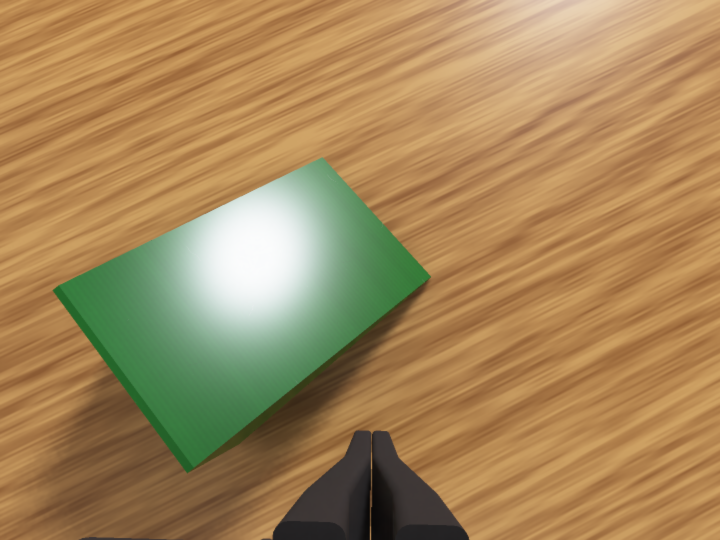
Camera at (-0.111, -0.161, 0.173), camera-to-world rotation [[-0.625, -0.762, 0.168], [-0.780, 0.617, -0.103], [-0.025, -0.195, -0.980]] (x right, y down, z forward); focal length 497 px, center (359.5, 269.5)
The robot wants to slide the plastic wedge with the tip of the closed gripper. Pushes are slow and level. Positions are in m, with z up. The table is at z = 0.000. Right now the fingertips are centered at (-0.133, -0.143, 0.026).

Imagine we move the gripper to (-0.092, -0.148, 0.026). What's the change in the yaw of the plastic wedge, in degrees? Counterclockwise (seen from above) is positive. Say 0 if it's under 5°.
15
